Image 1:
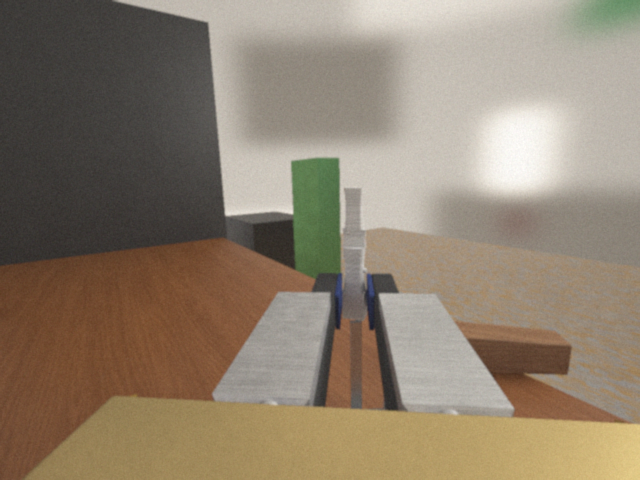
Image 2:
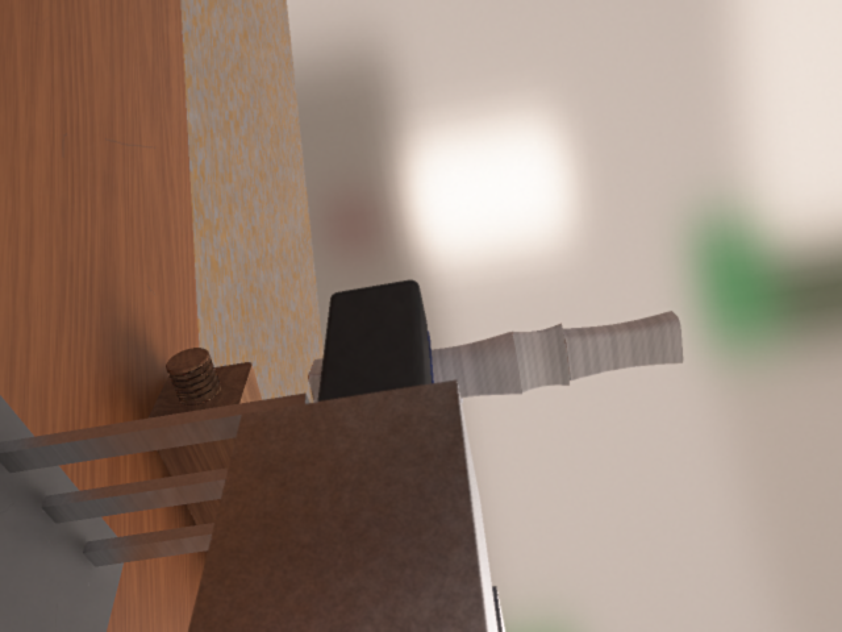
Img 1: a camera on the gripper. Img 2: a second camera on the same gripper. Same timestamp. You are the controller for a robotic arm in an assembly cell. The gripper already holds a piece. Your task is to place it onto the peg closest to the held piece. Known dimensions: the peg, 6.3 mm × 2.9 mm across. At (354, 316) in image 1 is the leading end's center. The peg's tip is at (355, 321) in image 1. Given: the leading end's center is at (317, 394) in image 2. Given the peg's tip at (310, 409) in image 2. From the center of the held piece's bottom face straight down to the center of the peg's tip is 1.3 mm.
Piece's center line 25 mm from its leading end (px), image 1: (354, 272)
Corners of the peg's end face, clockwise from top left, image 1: (349, 320), (361, 319), (362, 322), (350, 322)
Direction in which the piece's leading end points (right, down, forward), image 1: [0.03, 0.98, 0.20]
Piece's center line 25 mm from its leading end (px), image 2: (442, 374)
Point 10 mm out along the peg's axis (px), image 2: (360, 401)
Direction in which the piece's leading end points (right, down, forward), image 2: [-0.98, 0.16, 0.08]
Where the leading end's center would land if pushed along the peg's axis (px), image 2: (310, 395)
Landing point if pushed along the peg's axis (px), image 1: (354, 318)

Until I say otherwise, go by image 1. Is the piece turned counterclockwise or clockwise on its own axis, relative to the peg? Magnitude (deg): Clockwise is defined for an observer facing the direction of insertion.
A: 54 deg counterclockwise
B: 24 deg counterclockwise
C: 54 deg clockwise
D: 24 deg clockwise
D

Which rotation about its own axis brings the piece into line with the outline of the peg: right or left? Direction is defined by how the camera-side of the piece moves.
Right

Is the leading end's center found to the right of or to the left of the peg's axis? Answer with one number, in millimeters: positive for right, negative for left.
-0.6

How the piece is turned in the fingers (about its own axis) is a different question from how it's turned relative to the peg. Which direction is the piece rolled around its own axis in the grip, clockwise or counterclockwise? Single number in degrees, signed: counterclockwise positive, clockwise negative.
-15

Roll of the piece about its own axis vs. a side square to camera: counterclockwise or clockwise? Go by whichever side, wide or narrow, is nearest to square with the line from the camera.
Clockwise

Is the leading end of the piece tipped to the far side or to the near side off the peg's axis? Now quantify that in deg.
0 deg

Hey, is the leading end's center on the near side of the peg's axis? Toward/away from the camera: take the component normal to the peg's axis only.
No

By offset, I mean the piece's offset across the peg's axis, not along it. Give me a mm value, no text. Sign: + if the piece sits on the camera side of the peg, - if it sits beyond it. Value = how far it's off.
-3.3
